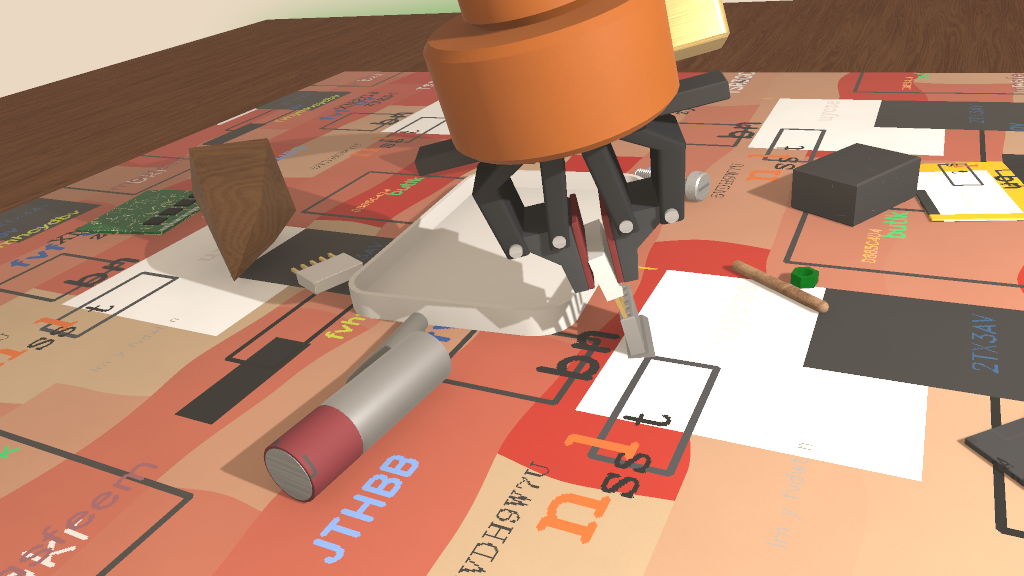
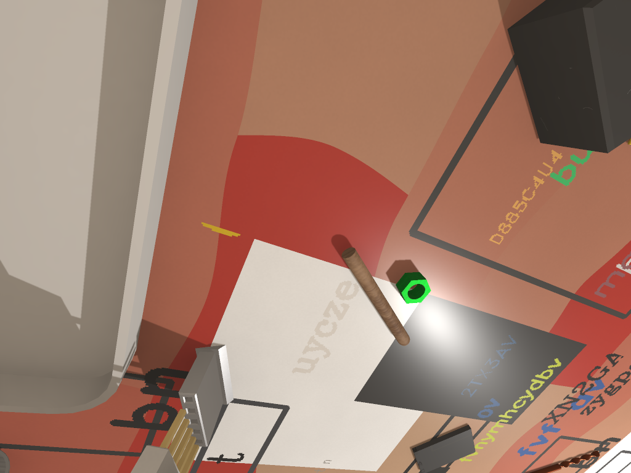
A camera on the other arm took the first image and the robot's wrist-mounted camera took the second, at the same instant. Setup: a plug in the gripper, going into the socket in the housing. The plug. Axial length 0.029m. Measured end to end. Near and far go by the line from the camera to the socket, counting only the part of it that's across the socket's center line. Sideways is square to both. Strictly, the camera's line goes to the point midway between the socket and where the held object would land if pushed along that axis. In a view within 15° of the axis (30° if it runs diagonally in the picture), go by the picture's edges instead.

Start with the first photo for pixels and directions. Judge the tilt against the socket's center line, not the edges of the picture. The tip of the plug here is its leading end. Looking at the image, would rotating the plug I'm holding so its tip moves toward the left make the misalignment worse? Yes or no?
No
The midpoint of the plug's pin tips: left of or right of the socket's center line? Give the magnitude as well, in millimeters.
left, 0.7 mm
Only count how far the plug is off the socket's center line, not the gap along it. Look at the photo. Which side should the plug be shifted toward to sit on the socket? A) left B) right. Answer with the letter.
B
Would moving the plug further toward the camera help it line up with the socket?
No
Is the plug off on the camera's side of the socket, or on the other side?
the camera's side
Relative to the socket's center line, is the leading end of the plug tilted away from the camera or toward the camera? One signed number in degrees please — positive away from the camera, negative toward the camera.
5
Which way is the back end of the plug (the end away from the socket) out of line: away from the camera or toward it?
Toward it
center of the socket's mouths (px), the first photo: (624, 301)
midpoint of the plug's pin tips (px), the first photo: (622, 300)
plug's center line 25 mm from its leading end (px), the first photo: (597, 248)
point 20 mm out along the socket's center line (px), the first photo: (610, 255)
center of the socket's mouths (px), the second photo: (193, 422)
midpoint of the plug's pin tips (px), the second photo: (190, 429)
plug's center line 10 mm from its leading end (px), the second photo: (171, 467)
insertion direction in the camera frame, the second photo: [0.03, -0.41, 0.91]
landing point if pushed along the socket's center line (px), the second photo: (192, 425)
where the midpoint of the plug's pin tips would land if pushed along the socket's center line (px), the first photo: (623, 303)
